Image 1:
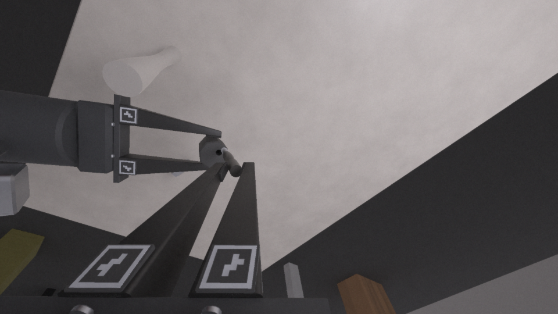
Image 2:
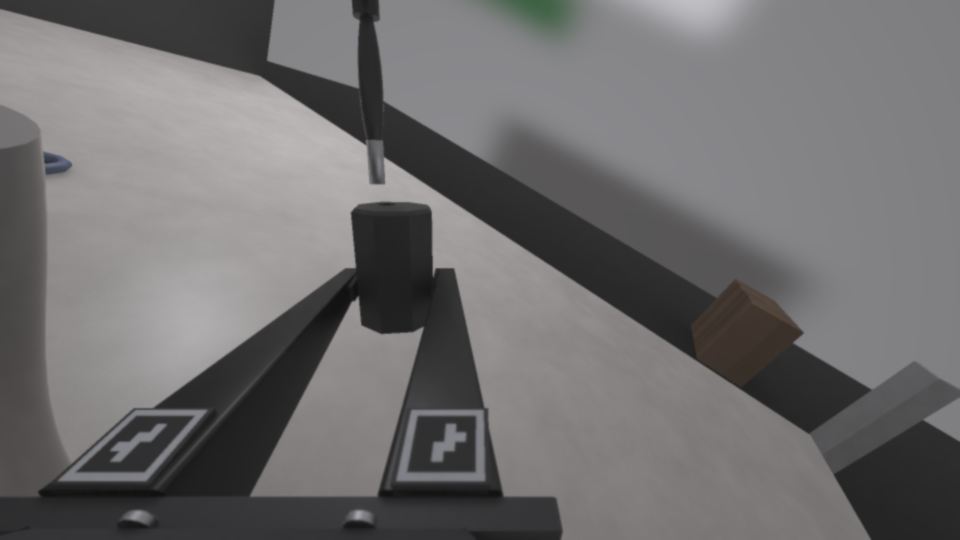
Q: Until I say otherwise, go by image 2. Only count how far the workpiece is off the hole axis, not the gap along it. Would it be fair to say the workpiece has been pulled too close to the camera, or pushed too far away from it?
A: pushed

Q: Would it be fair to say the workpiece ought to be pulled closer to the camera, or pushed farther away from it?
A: pulled

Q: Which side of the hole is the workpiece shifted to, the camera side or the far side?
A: The far side, 5.3 mm.

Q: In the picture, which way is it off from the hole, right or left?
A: left
